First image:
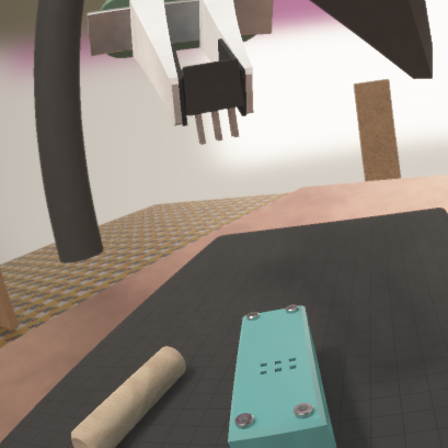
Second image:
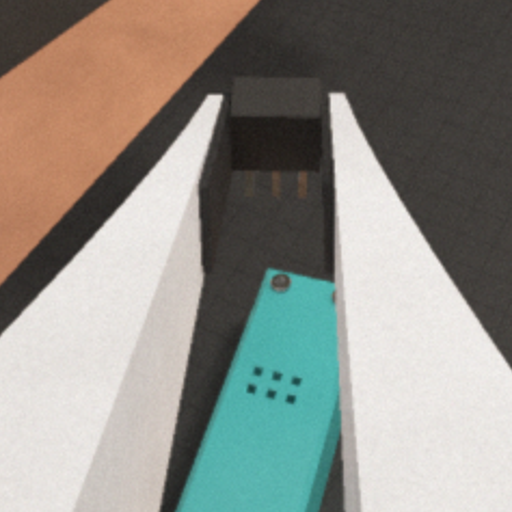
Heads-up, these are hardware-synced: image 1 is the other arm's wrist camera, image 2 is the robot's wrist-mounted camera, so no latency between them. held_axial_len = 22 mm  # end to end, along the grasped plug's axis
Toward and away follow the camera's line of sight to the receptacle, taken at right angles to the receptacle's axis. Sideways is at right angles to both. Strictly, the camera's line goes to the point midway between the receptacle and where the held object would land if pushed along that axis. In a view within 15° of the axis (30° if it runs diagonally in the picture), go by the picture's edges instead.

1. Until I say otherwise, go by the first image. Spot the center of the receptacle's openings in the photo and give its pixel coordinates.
(278, 365)

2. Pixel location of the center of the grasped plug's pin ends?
(219, 140)

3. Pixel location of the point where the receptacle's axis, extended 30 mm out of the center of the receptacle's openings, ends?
(256, 284)

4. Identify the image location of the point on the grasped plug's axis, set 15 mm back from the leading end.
(211, 89)

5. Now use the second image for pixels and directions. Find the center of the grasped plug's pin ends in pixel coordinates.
(276, 184)

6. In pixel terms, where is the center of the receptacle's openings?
(273, 384)

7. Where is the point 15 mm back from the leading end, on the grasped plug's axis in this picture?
(276, 126)

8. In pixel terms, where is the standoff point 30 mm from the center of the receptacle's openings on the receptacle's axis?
(269, 315)

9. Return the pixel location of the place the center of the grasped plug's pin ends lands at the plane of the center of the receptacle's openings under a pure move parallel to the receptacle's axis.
(285, 387)

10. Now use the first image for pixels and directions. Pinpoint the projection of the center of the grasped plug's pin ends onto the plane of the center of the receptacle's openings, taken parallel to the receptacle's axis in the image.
(269, 367)

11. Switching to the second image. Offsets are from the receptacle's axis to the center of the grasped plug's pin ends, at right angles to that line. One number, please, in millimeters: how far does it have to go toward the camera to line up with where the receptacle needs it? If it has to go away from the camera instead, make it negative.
-0.9 mm

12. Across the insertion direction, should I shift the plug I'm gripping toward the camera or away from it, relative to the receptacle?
I should shift it away from the camera.

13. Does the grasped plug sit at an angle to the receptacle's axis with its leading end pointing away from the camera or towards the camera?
Towards

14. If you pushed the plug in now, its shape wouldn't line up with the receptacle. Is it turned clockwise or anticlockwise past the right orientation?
It's turned anticlockwise past it.

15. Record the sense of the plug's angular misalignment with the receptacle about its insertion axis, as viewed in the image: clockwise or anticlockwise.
anticlockwise

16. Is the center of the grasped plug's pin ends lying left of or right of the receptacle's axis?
Right

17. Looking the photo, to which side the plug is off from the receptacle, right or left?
Right
